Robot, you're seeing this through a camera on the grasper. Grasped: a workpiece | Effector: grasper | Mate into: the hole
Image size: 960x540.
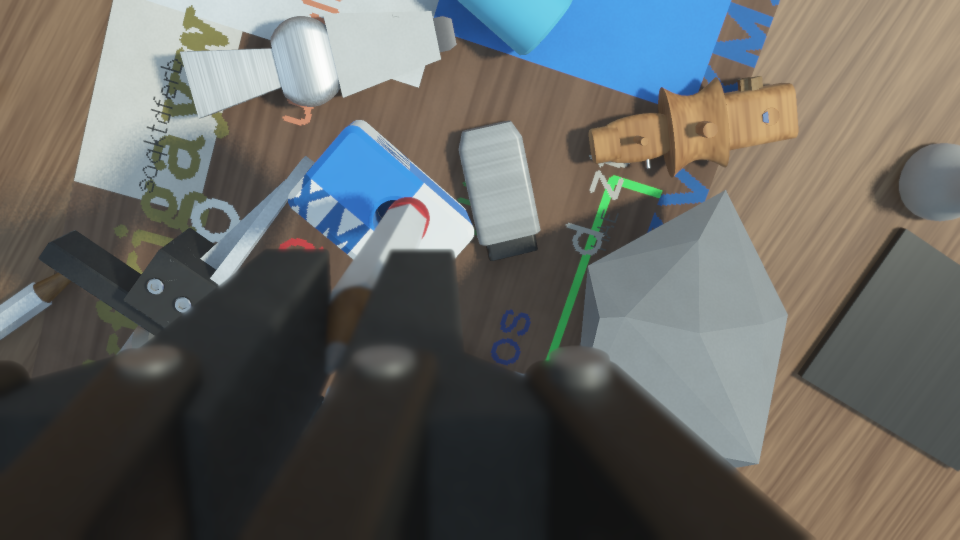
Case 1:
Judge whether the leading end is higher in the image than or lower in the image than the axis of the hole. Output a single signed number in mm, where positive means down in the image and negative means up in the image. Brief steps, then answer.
Leading end at [408, 217], hole at [394, 221]
Gap along the axis ≈ 14.6 mm
Pushed straight in, it lands at [408, 207]
Its miss has a component of 14.0 px up in the image
Scale that way ≈ 4.11 px/mm
Offset = 14.0 / 4.11 = 3.4 mm
So: -3.4

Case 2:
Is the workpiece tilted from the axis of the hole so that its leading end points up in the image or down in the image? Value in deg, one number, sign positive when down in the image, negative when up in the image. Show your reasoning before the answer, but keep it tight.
Leading end at [408, 217]
50 mm back along its center line: [382, 268]
If it were straight, that would be at [409, 265]
The difference has a component of 2.7 px down in the image
At about 5.88 px/mm, that's 2.7 / 5.88 = 0.5 mm
Its back end leans asin(0.5 / 50) = 1° that way, so its leading end points up in the image
So: -1

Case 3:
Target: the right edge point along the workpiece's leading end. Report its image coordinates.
[425, 217]

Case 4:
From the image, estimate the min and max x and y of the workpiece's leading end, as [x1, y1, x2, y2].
[392, 200, 425, 233]

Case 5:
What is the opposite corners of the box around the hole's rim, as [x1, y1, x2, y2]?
[372, 200, 416, 242]

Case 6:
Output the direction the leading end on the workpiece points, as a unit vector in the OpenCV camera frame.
[0.01, -0.23, 0.97]

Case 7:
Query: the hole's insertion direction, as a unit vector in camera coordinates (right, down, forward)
[-0.08, -0.22, 0.97]
